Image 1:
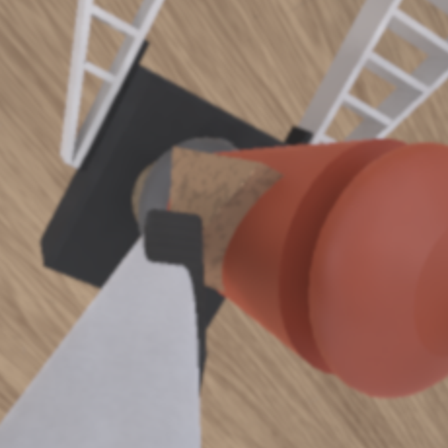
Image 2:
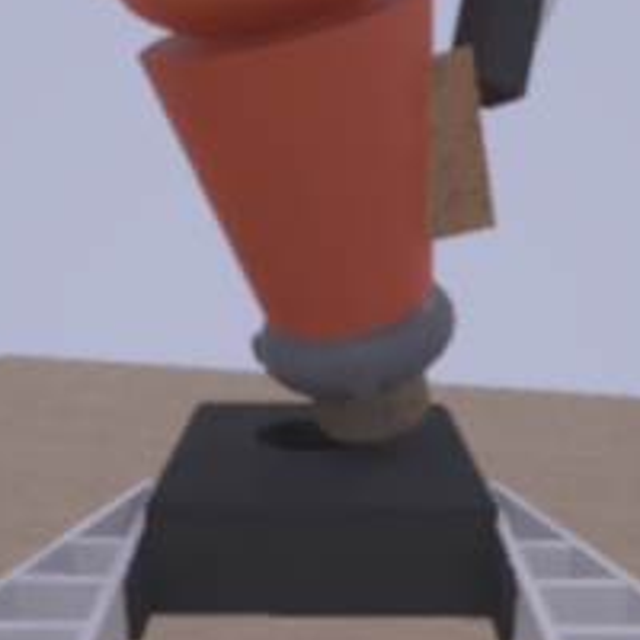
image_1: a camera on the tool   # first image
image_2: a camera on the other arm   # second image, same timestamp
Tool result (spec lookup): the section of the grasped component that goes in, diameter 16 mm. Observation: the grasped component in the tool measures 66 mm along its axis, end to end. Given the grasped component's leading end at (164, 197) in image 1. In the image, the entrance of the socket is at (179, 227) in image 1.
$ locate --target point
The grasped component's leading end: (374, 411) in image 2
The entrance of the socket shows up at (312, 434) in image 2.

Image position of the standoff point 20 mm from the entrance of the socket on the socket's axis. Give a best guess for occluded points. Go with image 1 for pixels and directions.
(206, 266)

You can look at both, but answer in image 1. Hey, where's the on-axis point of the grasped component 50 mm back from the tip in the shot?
(356, 255)

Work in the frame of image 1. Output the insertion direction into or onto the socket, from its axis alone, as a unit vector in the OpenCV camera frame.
[-0.20, -0.36, 0.91]

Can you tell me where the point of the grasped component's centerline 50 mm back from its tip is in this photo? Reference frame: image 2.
(288, 39)

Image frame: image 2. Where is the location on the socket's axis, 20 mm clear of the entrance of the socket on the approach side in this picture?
(313, 298)

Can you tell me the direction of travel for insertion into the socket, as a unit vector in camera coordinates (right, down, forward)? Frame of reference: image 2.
[-0.01, 0.97, 0.25]

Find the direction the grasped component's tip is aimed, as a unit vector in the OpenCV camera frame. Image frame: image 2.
[0.22, 0.84, 0.50]

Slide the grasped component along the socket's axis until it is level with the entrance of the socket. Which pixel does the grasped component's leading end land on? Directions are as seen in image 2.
(373, 446)

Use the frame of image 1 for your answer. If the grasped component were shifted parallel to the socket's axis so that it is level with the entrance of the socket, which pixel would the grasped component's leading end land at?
(159, 189)

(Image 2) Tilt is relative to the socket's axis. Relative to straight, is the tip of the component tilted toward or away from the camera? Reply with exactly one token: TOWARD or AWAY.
AWAY

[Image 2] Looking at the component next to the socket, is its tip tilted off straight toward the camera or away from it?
Its tip is tilted off away from the camera.

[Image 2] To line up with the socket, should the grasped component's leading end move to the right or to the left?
Left

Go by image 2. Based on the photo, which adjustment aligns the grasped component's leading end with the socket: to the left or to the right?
Left

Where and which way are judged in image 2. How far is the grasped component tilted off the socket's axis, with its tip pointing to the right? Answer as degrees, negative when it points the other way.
13

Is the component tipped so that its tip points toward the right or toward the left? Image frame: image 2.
Its tip points toward the right.

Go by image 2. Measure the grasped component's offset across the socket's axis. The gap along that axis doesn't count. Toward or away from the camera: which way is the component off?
Toward the camera

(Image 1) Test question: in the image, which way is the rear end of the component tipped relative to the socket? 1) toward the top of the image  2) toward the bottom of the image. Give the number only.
1

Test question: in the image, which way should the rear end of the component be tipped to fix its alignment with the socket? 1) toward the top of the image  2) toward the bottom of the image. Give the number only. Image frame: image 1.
2

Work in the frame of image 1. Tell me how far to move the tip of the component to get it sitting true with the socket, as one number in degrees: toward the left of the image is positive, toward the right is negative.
-19°

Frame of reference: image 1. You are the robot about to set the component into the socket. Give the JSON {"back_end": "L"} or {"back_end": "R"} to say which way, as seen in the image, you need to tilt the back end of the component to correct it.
{"back_end": "L"}
